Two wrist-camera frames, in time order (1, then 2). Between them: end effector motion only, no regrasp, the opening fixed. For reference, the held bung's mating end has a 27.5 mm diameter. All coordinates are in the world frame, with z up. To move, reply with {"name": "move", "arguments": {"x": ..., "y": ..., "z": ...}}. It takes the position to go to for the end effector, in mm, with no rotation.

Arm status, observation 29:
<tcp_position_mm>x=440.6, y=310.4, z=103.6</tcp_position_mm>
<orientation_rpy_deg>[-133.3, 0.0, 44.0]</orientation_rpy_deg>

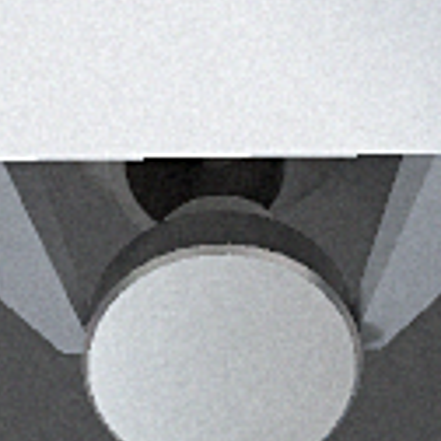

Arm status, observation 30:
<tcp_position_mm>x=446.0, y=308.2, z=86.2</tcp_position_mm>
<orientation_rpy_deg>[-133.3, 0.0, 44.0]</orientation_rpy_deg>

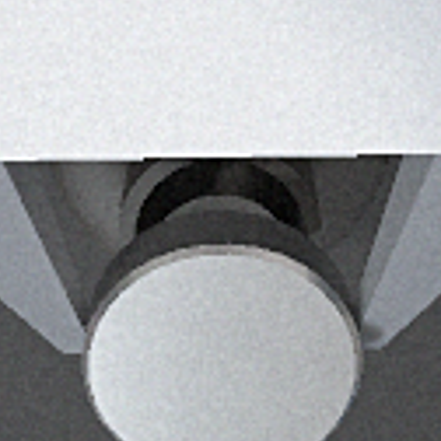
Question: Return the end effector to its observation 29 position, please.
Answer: {"name": "move", "arguments": {"x": 440.6, "y": 310.4, "z": 103.6}}
